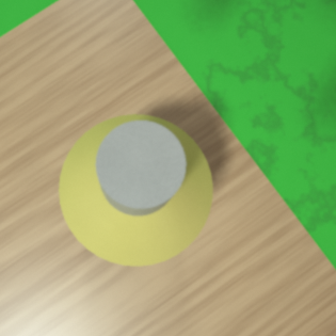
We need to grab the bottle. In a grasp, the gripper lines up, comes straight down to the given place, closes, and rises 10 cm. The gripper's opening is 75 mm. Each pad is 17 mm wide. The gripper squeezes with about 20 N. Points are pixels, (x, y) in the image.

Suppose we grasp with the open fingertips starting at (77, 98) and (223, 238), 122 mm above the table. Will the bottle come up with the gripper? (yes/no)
yes
